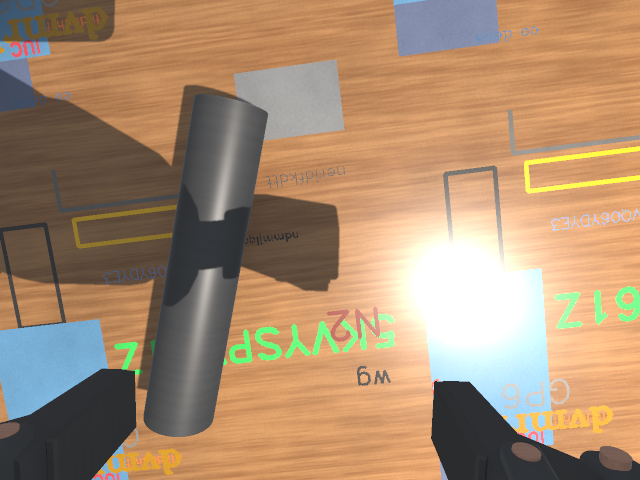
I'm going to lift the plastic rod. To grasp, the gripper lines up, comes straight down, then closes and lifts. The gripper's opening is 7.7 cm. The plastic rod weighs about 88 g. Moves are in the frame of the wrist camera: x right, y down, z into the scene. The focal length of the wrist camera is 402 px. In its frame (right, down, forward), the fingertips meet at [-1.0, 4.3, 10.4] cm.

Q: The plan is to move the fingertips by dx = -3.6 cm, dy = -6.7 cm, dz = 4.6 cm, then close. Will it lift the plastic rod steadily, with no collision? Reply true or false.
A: false
